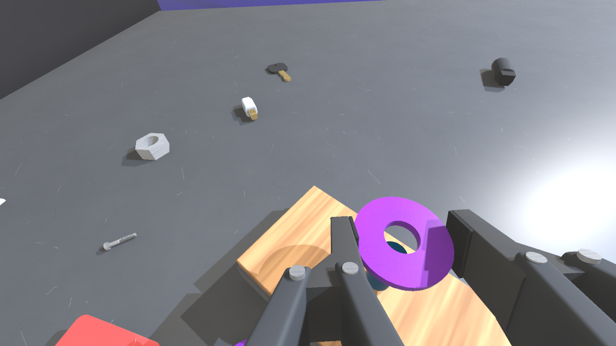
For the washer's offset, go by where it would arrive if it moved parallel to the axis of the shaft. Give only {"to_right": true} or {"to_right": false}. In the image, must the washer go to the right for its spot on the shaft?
{"to_right": false}

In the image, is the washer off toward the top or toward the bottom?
Top
